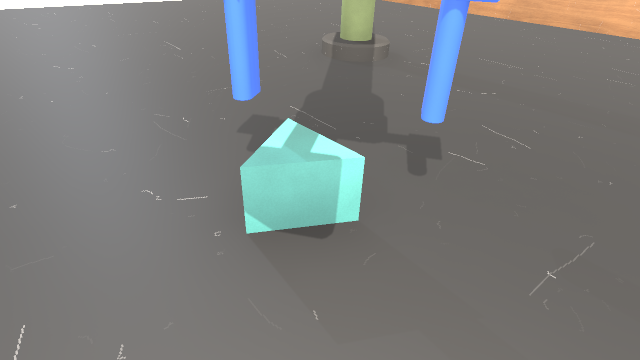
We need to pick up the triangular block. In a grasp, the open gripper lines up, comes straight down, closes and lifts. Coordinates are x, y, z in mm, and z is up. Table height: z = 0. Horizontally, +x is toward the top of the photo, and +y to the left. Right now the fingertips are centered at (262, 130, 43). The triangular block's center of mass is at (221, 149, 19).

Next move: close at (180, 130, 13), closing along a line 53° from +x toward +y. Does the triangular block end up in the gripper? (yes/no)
no
